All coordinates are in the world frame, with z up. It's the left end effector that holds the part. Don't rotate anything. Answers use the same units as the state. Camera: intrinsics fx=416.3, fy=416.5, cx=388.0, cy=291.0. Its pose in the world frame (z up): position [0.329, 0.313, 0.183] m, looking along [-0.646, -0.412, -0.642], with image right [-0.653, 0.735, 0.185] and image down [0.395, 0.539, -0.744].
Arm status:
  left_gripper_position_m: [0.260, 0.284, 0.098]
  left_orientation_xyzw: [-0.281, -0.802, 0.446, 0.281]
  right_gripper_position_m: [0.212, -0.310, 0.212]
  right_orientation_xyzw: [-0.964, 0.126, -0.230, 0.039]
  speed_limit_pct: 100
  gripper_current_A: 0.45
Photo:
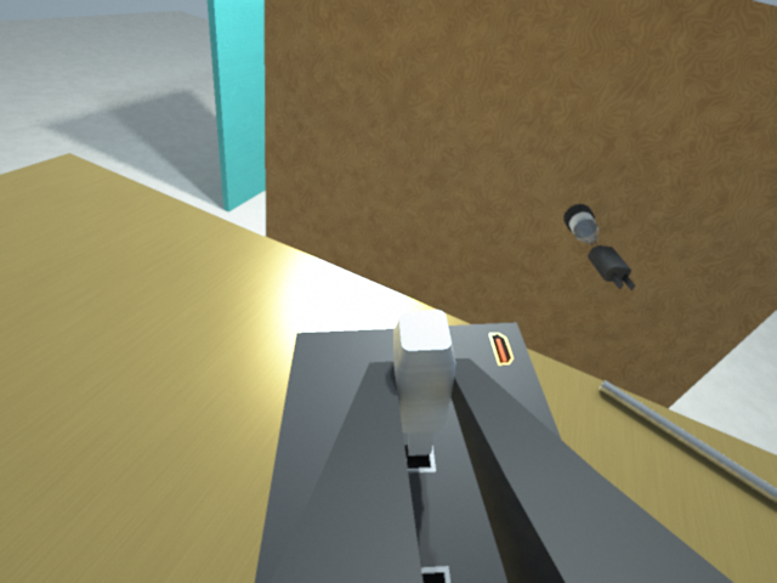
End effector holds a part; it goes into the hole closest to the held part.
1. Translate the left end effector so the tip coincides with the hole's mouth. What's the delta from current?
[-0.001, 0.001, -0.008]

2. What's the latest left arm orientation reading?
[-0.281, -0.802, 0.446, 0.281]

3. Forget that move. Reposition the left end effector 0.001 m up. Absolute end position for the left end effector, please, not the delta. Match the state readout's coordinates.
[0.260, 0.284, 0.099]
